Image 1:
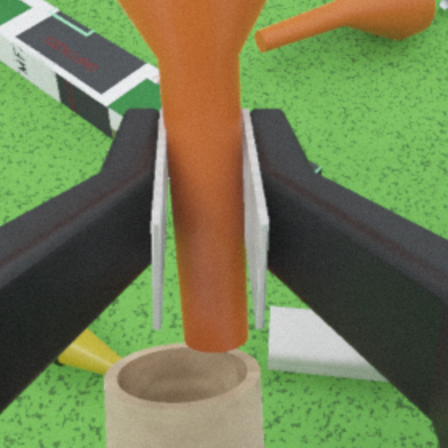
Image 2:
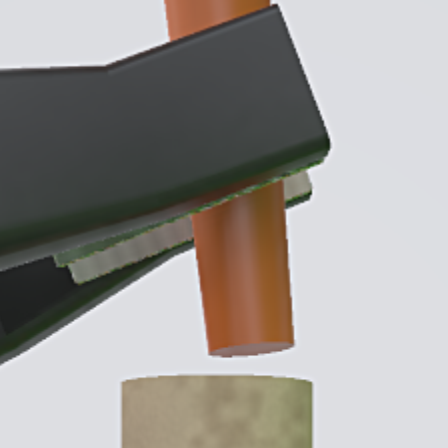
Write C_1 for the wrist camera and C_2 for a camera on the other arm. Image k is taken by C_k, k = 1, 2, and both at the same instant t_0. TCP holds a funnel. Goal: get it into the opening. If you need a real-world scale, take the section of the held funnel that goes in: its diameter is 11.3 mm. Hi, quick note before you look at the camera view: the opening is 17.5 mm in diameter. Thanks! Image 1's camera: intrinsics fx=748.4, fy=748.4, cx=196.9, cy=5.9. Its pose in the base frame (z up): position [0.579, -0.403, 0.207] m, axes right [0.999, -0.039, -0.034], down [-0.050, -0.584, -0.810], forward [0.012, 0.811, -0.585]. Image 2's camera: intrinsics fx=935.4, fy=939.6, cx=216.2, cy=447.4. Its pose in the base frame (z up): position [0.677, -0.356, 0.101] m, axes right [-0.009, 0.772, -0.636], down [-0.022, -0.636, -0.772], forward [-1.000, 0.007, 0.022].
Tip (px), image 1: (216, 336)
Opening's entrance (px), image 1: (182, 372)
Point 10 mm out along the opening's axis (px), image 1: (178, 296)
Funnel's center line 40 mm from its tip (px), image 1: (197, 50)
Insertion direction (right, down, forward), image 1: [0.05, 1.00, -0.07]
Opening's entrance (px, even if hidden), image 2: (217, 383)
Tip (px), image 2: (251, 350)
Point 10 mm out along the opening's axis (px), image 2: (217, 292)
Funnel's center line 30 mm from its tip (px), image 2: (223, 66)
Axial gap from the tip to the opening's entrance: 3.1 mm
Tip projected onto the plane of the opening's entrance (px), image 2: (251, 379)
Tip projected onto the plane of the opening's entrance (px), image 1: (217, 359)

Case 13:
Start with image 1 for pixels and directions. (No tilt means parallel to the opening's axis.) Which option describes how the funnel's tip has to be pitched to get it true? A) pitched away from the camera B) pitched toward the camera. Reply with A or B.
B

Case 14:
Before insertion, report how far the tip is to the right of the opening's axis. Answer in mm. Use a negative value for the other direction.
4.9

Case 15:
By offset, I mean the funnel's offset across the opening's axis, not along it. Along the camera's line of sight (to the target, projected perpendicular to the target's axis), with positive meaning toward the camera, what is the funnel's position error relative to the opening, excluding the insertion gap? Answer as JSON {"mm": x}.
{"mm": -3.6}

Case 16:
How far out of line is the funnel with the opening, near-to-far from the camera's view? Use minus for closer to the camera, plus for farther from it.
+3.6 mm
